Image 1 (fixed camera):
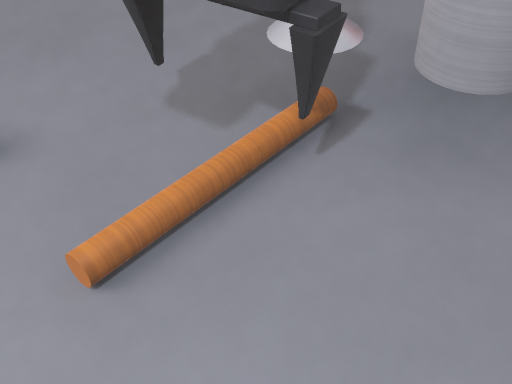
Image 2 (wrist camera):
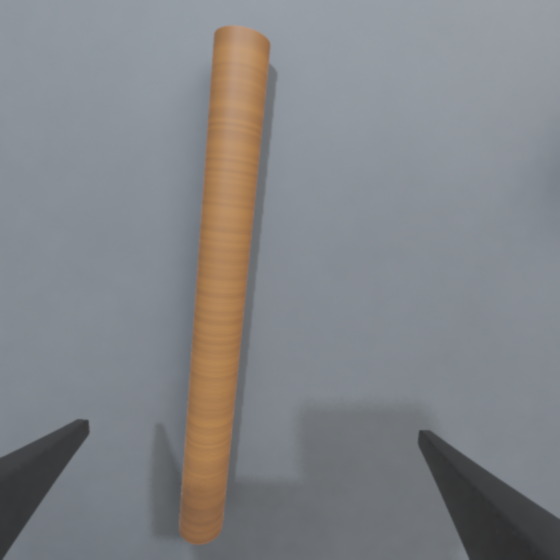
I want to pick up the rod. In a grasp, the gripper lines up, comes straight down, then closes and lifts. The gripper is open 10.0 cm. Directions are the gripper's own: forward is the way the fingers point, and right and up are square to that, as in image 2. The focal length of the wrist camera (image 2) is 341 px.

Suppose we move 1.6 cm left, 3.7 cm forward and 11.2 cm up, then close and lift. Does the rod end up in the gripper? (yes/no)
yes
